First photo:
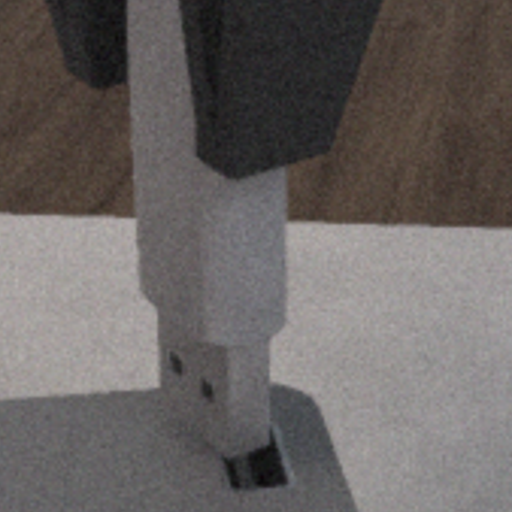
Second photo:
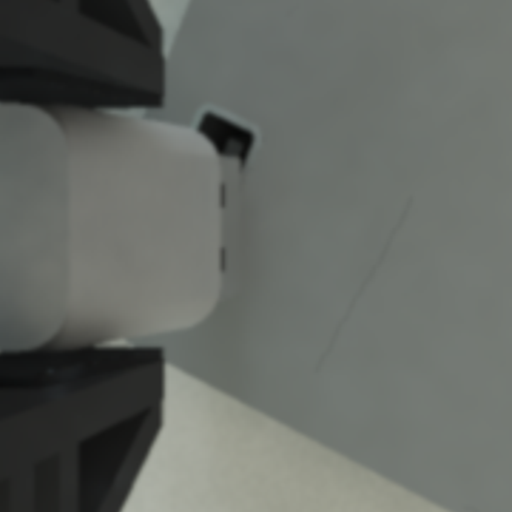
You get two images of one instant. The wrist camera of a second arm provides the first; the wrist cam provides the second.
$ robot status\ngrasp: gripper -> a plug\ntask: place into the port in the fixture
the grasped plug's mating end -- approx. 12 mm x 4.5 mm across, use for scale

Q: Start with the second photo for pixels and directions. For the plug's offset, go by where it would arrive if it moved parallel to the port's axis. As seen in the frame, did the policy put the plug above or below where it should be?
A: Below
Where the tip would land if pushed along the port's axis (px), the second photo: [225, 224]
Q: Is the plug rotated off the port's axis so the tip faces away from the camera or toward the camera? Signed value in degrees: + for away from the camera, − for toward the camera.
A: 4
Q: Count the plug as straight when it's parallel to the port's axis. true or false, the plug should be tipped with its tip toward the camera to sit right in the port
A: true
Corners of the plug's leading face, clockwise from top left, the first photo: [159, 402], [200, 387], [271, 446], [228, 461]
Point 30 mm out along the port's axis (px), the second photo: [55, 219]
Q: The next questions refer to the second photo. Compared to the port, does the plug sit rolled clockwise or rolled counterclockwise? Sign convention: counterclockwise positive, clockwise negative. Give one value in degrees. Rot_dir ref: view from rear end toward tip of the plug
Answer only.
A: 25
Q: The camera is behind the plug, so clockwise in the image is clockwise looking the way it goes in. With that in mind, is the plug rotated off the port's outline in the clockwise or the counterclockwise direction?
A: It's rotated off in the counterclockwise direction.
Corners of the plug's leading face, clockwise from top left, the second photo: [190, 158], [240, 157], [240, 297], [190, 297]
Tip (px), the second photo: [215, 227]
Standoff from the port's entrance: 2.5 mm
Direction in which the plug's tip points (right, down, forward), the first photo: [0.01, 0.84, 0.54]
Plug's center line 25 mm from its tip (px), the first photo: [208, 173]
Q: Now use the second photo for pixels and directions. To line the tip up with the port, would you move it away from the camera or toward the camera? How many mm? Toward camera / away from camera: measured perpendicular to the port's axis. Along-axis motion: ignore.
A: Away, 1.1 mm
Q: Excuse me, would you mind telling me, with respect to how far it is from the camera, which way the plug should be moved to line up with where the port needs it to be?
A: Farther from the camera
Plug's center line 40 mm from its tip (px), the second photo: [27, 227]
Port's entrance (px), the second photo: [204, 187]
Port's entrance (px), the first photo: [251, 456]
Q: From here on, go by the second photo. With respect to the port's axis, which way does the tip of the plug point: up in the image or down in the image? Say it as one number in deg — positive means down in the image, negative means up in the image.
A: 5
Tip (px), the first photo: [214, 423]
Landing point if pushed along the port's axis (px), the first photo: [214, 448]
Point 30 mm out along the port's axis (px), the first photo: [244, 139]
